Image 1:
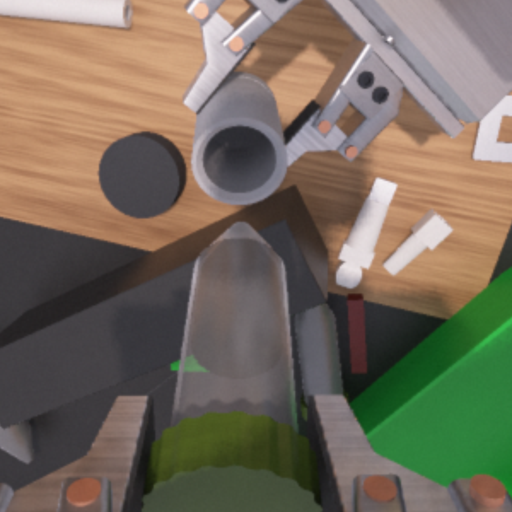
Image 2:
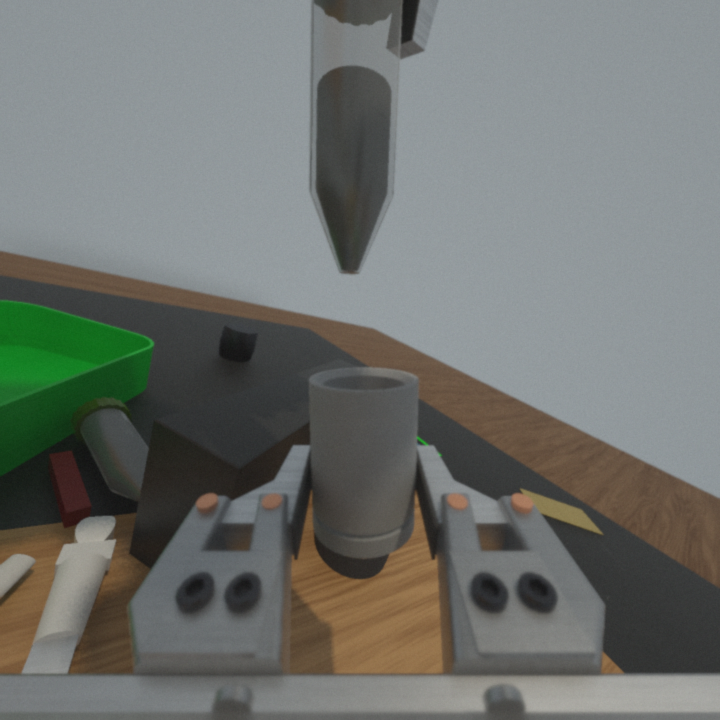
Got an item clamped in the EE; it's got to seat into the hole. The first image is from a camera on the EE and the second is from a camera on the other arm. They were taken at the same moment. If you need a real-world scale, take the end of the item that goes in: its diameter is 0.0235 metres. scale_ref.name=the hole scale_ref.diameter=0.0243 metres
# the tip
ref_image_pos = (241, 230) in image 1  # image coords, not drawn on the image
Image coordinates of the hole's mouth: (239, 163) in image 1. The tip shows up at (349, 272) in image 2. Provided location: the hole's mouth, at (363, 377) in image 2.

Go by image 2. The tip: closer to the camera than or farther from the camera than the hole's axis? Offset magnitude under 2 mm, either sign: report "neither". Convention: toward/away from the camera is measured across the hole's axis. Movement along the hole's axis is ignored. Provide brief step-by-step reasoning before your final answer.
Image 2: tip at (349, 272), hole at (363, 377)
Image 1: tip at (241, 230), hole at (239, 163)
Let g be the gap along the axis, d the offset away from image 2's camera, and s the offset to the right in image 2
s ≈ -4.0 mm
In image 2 it looks 30.2 mm out along the axis: 0.98 g + 0.22 d = 30.2
In image 1 it looks -0.5 mm across the axis (right is positive): -0.7 d - 0.72 s = -0.5
Solving: g = 29.7 mm, d = 4.8 mm
=> farther
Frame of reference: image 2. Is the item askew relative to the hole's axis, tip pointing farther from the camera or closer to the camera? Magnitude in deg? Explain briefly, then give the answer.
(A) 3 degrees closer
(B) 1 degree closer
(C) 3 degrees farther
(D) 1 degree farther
Tip at (349, 272)
50 mm back along its center line: (354, 80)
If it were straight, that would be at (348, 76)
The difference has a component of 3.6 px farther from the camera
At about 2.71 px/mm, that's 3.6 / 2.71 = 1.3 mm
Its back end leans asin(1.3 / 50) = 1° that way, so its tip points closer to the camera
=> B
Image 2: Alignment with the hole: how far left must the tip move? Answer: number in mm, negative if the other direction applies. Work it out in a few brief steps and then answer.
Tip at (349, 272), hole at (363, 377)
Gap along the axis ≈ 29.9 mm
Pushed straight in, it lands at (350, 374)
Its miss has a component of 13.6 px left
Scale that way ≈ 3.36 px/mm
Offset = 13.6 / 3.36 = 4.0 mm
=> -4.0
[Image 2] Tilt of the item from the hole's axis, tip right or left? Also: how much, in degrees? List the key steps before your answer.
Tip at (349, 272)
50 mm back along its center line: (354, 80)
If it were straight, that would be at (348, 76)
The difference has a component of 6.2 px right
At about 3.77 px/mm, that's 6.2 / 3.77 = 1.6 mm
Its back end leans asin(1.6 / 50) = 2° that way, so its tip points left
=> 2 degrees left
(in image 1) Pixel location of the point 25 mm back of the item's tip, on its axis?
(239, 285)
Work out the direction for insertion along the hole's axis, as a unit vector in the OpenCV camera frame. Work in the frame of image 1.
[-0.02, -0.59, 0.81]
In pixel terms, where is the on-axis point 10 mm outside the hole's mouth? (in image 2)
(363, 343)
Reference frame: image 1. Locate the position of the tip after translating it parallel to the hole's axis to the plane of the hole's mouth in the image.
(239, 180)
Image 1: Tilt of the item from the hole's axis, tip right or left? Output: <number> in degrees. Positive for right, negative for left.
2
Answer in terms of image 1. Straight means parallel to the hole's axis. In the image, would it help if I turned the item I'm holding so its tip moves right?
No
